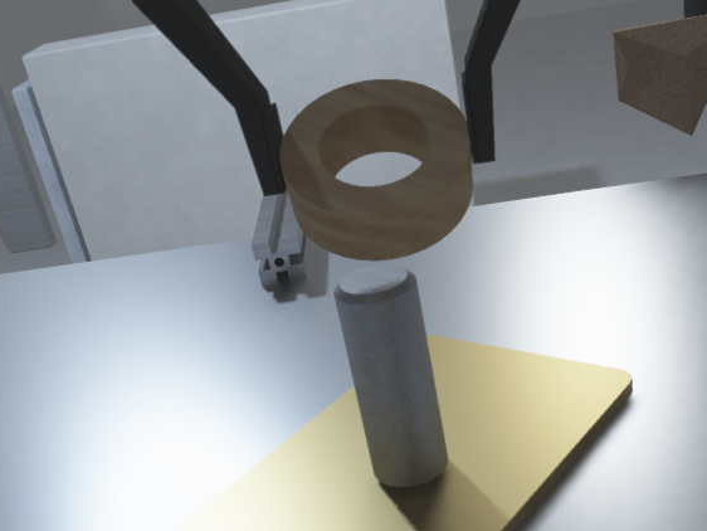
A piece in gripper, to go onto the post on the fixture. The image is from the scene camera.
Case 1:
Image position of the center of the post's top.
(373, 278)
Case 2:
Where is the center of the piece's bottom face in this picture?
(382, 190)
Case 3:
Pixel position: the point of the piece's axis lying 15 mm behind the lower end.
(375, 149)
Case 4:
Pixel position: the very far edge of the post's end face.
(371, 265)
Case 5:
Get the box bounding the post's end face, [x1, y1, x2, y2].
[339, 264, 407, 293]
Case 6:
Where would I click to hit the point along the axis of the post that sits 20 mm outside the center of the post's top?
(358, 206)
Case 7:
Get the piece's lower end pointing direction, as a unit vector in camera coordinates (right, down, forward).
[0.10, 0.55, 0.83]
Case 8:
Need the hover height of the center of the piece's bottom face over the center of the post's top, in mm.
17.8 mm
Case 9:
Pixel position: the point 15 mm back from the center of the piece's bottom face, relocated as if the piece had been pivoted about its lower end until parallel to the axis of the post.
(371, 135)
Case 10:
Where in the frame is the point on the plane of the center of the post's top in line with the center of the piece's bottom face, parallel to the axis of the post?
(393, 252)
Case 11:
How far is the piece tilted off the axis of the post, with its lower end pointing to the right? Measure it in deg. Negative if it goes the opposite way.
-1
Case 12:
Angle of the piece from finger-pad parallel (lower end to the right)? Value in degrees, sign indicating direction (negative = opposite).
-4
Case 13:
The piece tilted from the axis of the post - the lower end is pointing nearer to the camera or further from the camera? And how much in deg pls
further, 28 degrees
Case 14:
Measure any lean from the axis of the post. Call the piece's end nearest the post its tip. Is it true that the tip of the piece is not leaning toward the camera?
Yes
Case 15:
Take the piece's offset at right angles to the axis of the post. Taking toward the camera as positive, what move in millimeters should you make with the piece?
14.9 mm
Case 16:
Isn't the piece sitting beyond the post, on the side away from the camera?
Yes
